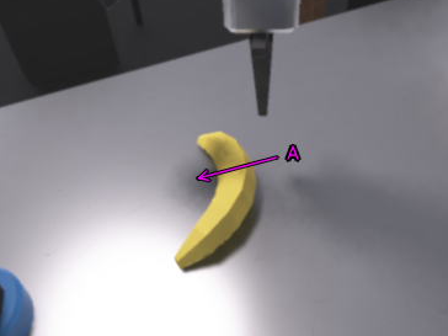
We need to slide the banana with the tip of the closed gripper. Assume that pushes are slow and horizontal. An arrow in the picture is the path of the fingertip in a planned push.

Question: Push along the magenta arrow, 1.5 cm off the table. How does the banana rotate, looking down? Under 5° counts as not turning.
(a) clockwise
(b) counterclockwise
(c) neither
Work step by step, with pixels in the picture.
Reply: The push goes from [277, 157] to [198, 178].
In the picture, it goes mostly left.
The center of mass is at [226, 184].
The push's line passes above the center of mass.
Pushing left, above the center of mass, turns it counterclockwise.
Answer: b
